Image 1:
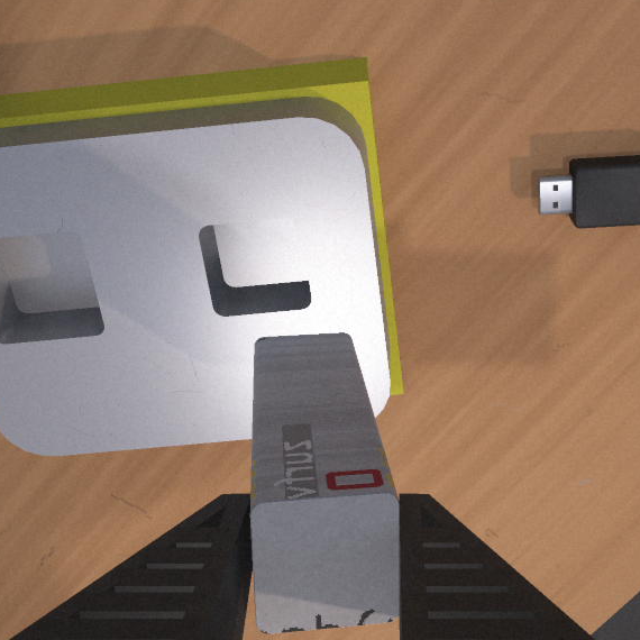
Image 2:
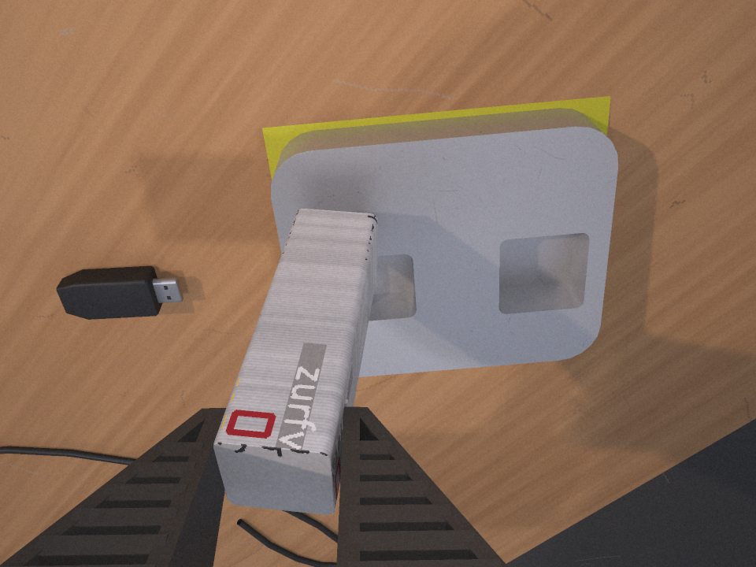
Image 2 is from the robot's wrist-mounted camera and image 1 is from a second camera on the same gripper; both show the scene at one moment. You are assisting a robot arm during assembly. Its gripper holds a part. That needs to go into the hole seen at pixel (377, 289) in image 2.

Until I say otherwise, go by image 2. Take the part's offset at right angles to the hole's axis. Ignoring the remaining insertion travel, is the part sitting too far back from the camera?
No.

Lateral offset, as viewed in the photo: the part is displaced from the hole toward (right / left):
Left

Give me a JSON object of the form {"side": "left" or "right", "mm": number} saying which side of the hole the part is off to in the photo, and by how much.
{"side": "left", "mm": 9.9}

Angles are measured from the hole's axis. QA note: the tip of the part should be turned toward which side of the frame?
Left

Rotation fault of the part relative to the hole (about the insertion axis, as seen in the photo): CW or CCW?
CW

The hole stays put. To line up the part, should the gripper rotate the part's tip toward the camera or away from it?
Rotate the tip 10° away from the camera.
